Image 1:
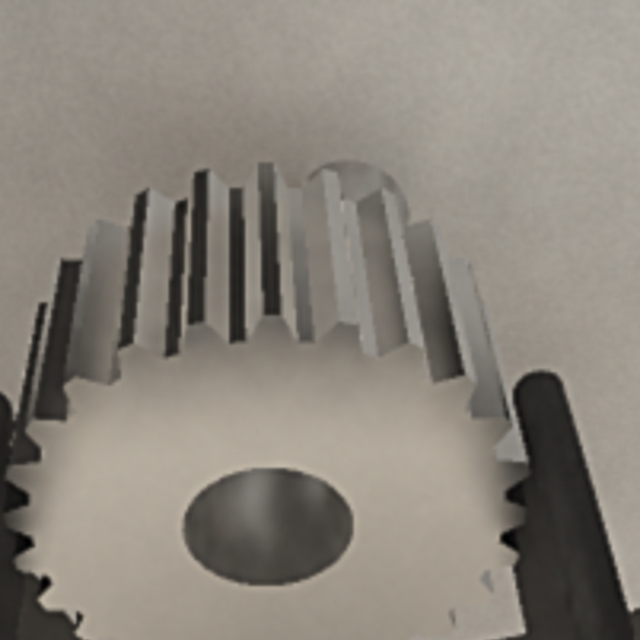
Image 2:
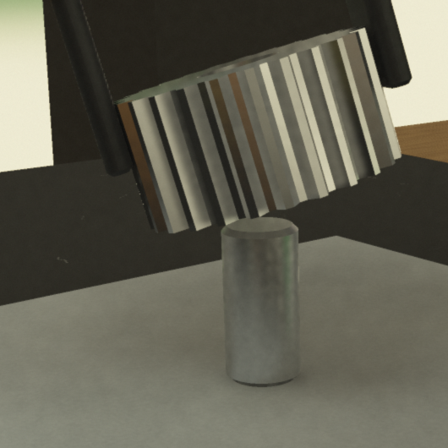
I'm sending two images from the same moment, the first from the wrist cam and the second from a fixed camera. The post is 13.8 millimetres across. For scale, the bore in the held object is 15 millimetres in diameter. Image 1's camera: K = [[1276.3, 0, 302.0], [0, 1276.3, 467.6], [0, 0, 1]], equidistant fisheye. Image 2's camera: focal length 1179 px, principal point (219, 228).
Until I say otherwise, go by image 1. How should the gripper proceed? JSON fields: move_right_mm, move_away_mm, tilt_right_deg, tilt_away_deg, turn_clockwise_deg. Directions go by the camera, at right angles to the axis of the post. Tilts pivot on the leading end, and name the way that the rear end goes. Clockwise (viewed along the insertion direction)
{"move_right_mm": 2.8, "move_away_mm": -1.1, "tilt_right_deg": -15, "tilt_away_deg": 1, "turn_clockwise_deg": 0}
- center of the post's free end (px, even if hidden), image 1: (304, 333)
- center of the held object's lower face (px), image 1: (262, 364)
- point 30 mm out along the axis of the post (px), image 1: (231, 521)
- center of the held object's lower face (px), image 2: (274, 189)
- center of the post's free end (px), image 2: (259, 224)
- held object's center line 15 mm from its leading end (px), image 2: (250, 108)
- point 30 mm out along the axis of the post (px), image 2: (255, 55)
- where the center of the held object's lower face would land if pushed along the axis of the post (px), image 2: (275, 223)
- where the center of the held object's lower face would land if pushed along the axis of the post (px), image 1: (276, 330)
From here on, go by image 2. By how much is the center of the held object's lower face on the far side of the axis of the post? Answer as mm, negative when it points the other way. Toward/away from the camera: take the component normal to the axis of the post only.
0.6
